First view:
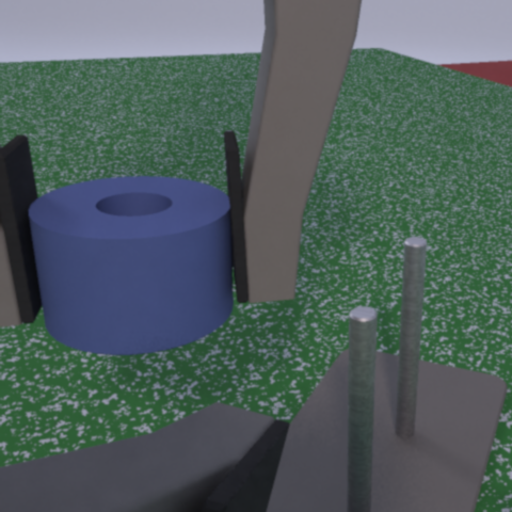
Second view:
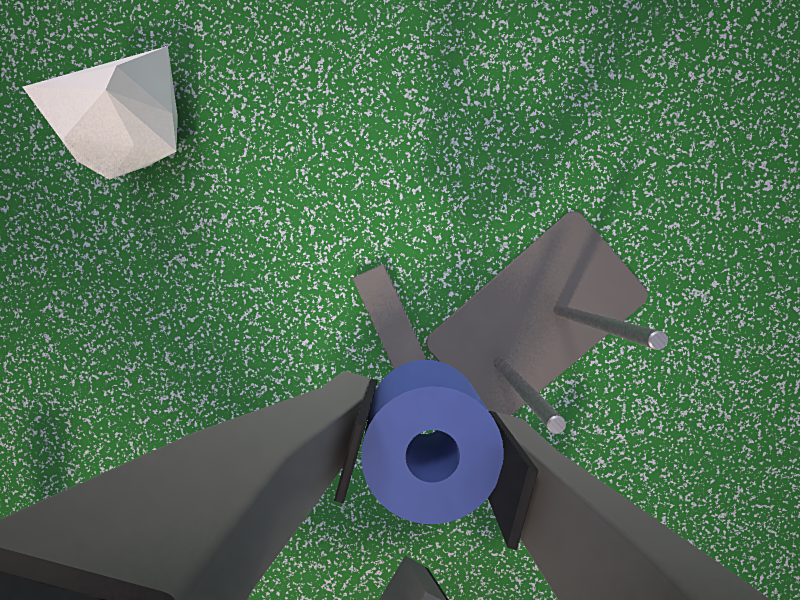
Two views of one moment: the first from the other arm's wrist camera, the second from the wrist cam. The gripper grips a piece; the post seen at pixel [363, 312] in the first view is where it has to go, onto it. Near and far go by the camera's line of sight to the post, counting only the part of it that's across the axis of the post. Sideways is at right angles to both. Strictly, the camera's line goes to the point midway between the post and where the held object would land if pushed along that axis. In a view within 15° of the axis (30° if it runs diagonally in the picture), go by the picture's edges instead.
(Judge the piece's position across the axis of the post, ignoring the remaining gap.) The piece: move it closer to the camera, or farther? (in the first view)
Farther
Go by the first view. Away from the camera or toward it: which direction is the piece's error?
Toward the camera.
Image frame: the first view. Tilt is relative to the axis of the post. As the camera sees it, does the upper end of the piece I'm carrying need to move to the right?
No
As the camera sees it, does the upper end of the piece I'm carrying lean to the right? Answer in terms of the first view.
Yes
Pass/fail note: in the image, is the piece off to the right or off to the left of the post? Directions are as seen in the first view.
Off to the left
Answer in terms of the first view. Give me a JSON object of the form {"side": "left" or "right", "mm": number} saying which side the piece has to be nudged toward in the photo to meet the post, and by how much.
{"side": "right", "mm": 43.3}
